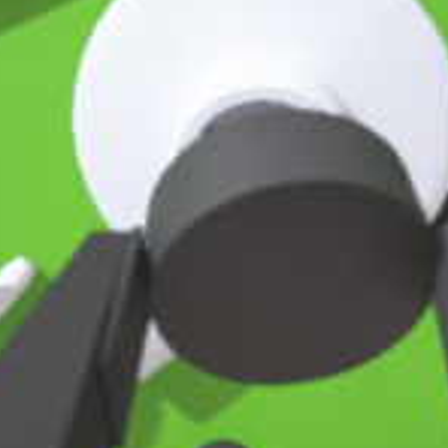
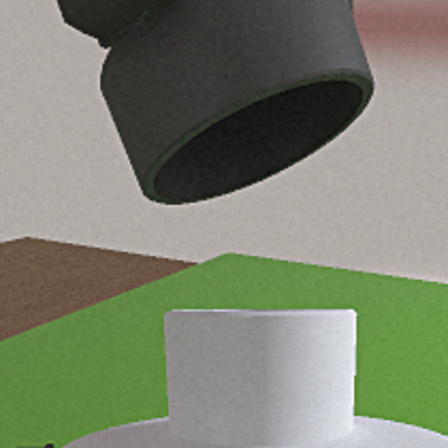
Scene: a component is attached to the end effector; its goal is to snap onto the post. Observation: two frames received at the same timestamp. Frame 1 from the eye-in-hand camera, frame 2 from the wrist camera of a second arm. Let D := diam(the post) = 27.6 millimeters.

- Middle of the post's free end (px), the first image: (265, 178)
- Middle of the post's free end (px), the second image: (260, 310)
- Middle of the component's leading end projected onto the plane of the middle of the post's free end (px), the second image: (258, 310)
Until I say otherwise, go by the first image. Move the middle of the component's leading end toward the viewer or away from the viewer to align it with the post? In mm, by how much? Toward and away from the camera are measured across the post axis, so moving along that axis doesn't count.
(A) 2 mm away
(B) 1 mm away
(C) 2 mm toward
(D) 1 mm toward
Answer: A
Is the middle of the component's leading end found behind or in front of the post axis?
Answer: In front
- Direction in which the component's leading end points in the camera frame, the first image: [-0.17, -0.70, 0.69]
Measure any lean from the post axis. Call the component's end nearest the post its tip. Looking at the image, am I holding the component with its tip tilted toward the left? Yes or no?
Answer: Yes
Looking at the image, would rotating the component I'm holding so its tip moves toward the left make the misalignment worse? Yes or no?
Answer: Yes
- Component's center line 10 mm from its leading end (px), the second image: (227, 69)
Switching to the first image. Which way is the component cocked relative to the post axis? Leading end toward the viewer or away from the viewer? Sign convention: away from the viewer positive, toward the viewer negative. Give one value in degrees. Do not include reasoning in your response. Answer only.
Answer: -19
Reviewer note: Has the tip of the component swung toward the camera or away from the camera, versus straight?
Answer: The tip has swung 19° toward the camera.
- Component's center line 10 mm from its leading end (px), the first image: (294, 278)
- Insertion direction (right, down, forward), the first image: [-0.02, -0.43, 0.90]
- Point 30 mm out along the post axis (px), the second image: (258, 72)
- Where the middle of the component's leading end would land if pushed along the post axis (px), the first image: (283, 167)
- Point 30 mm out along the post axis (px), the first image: (257, 264)
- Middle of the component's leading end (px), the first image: (282, 219)
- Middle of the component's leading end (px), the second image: (256, 148)
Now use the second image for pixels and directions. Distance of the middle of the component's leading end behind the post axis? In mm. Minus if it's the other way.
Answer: -3
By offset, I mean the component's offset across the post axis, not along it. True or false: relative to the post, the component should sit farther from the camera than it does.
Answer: True
